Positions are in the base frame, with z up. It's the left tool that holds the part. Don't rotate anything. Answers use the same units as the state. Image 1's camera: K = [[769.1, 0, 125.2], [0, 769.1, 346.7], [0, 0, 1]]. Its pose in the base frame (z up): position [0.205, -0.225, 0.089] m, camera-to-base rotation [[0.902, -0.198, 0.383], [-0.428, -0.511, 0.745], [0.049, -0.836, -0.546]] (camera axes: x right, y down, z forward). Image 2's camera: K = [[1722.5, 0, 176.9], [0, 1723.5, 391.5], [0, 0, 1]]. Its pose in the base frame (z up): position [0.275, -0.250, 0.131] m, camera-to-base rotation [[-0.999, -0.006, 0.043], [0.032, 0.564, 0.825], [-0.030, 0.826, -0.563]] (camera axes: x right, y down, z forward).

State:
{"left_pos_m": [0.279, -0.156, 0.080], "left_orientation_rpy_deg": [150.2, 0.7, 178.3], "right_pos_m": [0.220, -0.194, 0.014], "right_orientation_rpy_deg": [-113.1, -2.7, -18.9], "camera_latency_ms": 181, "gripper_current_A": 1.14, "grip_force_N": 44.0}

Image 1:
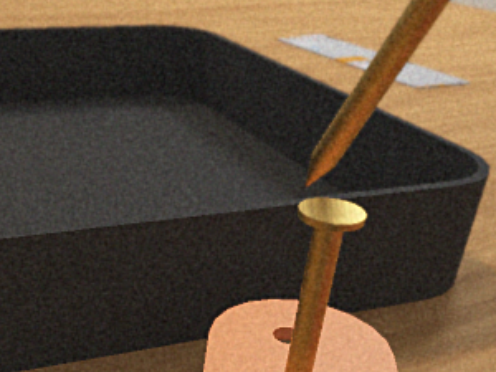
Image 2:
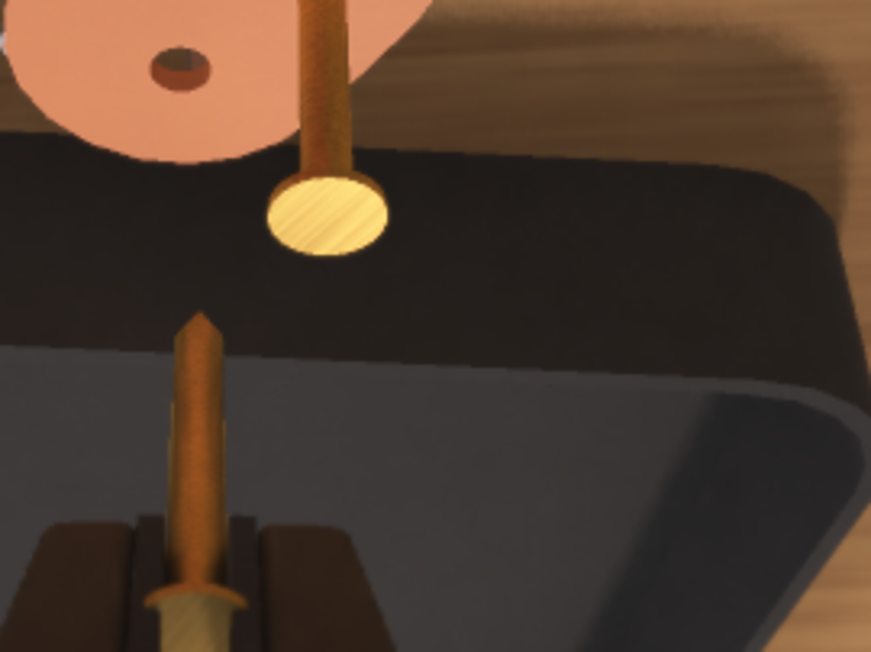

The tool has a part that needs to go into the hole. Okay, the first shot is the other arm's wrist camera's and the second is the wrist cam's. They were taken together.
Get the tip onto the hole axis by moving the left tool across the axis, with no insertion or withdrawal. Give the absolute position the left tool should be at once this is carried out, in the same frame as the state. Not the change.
[0.281, -0.156, 0.080]
